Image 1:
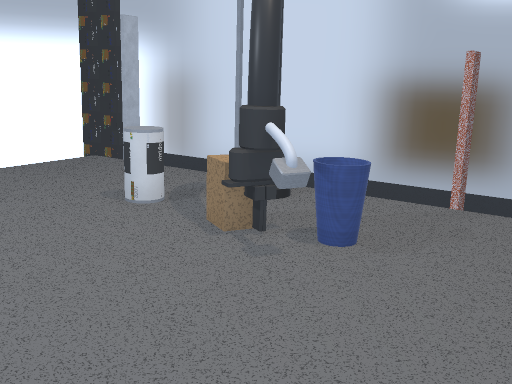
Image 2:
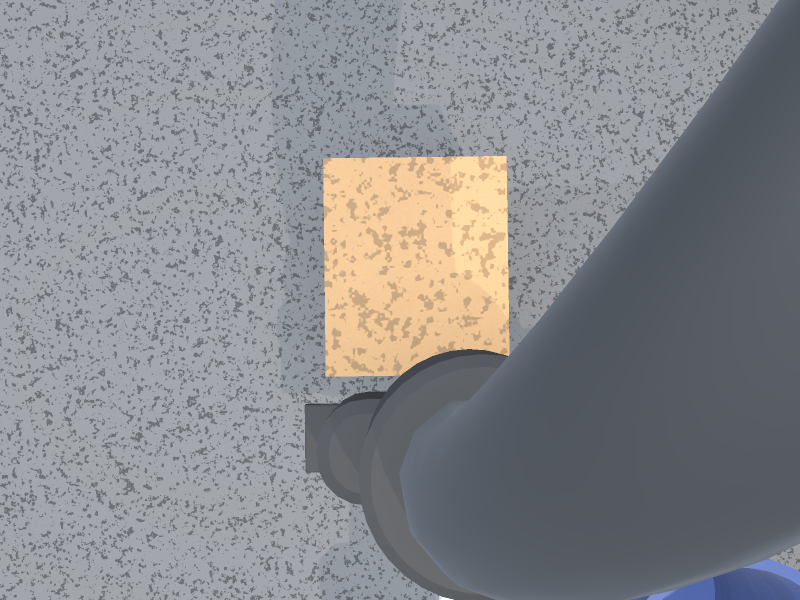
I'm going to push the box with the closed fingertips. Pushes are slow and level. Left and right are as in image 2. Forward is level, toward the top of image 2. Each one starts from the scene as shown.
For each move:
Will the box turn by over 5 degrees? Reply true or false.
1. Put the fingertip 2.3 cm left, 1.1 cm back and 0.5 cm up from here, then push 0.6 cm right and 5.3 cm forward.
false
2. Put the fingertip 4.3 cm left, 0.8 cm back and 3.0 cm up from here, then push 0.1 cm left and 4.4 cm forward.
true
